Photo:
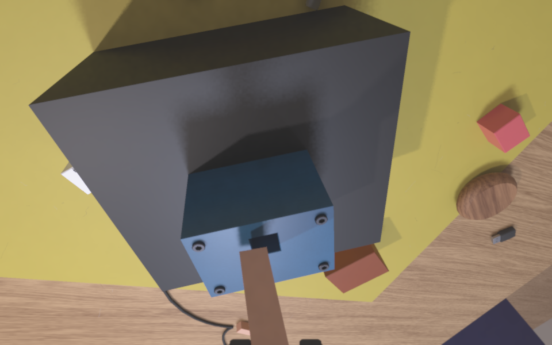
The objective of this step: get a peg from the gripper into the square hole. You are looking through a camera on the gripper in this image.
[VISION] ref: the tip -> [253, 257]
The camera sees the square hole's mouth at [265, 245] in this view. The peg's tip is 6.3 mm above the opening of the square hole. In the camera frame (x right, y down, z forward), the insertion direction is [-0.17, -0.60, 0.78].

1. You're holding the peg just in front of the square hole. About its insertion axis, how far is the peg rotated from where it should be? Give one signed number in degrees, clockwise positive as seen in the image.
+8°
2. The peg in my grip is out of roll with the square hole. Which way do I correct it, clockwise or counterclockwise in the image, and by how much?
Counterclockwise, by 8°.
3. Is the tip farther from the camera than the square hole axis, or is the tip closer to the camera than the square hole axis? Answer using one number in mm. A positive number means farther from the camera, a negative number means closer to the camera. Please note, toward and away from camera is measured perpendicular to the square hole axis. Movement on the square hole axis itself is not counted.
-1.7
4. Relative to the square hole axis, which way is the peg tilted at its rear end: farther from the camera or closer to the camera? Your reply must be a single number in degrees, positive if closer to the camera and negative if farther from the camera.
0
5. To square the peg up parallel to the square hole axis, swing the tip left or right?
right
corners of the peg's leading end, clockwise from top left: [239, 251], [266, 246], [267, 263], [241, 267]
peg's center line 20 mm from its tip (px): [261, 304]
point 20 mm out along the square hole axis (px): [272, 288]
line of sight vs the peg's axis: 53°
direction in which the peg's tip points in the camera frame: [-0.20, -0.59, 0.78]
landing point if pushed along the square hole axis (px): [251, 244]
